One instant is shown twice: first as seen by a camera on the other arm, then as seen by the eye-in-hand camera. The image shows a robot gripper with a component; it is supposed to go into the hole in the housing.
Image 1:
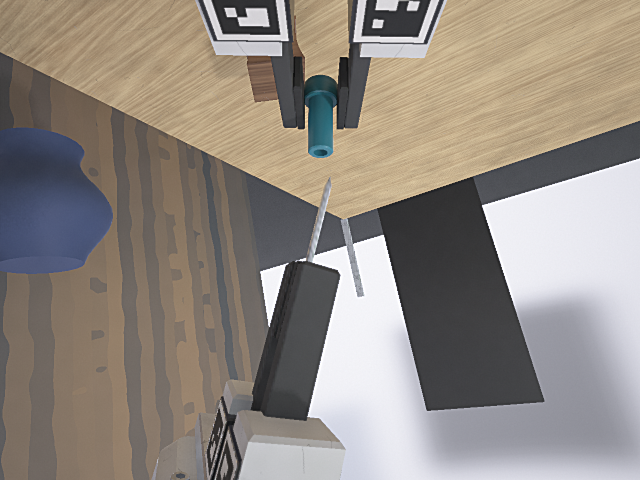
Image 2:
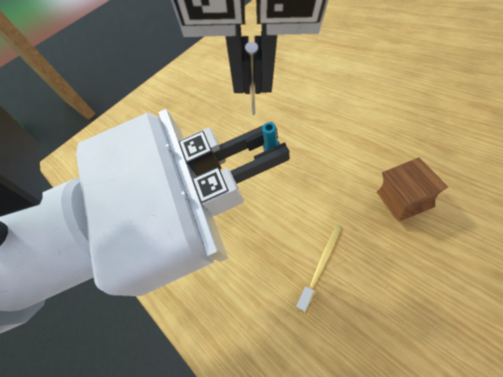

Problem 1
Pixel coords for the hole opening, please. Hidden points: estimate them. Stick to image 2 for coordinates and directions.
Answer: (269, 127)

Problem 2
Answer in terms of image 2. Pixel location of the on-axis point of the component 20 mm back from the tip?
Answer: (252, 94)

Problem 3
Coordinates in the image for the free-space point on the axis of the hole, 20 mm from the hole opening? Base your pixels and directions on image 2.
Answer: (265, 102)

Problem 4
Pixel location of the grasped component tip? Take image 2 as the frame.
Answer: (253, 115)

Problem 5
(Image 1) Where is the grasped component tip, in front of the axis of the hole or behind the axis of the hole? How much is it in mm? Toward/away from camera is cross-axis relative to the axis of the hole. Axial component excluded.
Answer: 6.7 mm in front

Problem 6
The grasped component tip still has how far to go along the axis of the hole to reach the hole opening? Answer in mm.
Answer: 10.9 mm

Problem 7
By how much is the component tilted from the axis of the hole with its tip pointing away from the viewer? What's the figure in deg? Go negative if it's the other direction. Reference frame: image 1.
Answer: -2

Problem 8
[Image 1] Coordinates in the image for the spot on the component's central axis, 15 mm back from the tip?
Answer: (318, 225)

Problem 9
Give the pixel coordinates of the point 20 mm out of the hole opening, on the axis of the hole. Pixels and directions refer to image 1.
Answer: (320, 213)

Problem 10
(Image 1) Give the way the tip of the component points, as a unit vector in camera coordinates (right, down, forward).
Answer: [0.23, -0.96, 0.17]

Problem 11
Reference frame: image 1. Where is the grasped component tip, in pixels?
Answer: (330, 176)

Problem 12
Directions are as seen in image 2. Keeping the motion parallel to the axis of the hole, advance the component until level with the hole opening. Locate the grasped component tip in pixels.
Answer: (256, 128)

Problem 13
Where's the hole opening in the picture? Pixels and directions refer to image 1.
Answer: (320, 152)

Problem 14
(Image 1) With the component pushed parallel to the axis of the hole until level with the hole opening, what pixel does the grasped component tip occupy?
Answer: (330, 141)

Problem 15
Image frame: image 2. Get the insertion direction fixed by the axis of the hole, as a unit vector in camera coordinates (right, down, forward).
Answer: [0.13, 0.39, 0.91]

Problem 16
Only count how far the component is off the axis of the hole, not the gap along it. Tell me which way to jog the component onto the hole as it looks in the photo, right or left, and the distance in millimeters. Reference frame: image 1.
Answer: Left, 3.0 millimeters
